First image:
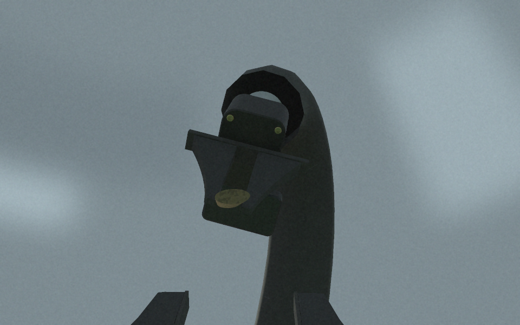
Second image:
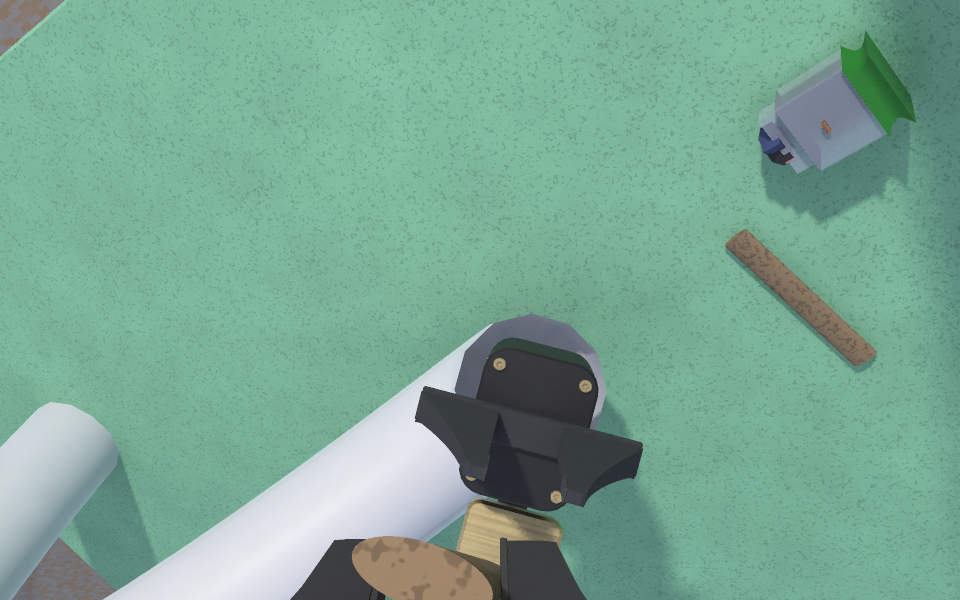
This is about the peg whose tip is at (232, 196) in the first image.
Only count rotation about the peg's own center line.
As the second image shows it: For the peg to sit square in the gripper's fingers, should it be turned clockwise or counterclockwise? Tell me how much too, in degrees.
18° counterclockwise
